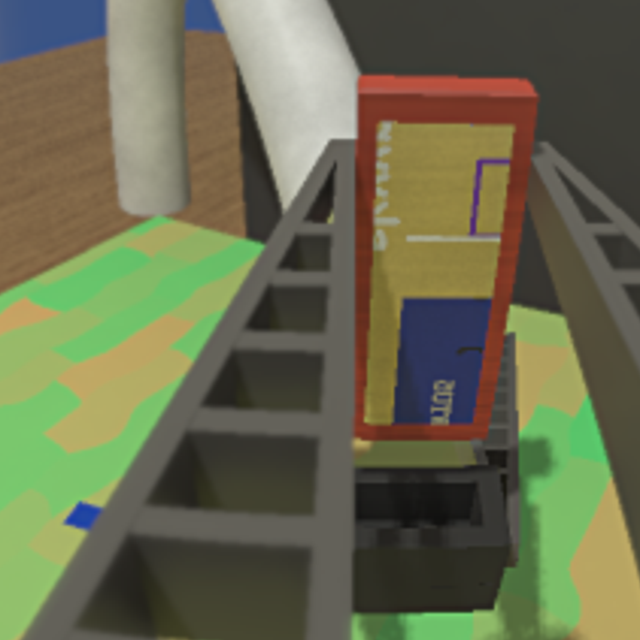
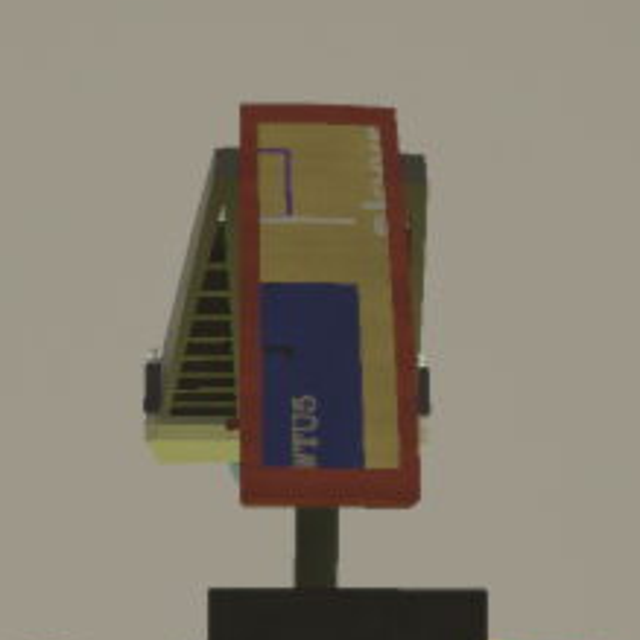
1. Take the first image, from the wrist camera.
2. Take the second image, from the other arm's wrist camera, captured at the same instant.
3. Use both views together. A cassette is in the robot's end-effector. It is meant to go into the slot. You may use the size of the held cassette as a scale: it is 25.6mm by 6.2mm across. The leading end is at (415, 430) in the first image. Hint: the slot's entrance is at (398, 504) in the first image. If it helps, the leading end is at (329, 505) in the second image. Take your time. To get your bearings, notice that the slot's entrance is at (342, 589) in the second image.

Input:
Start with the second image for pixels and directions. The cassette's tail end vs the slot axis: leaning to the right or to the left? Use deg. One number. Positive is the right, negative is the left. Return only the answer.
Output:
0
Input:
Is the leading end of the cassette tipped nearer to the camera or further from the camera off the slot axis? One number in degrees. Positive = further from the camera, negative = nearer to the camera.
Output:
0
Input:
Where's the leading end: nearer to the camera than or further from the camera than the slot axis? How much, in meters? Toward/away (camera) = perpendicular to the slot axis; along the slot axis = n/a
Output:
Nearer, 0.0086 m
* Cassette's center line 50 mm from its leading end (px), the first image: (438, 198)
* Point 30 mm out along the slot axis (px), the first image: (409, 390)
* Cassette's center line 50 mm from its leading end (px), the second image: (320, 201)
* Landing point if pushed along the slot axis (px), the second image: (330, 587)
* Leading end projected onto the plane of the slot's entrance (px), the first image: (411, 472)
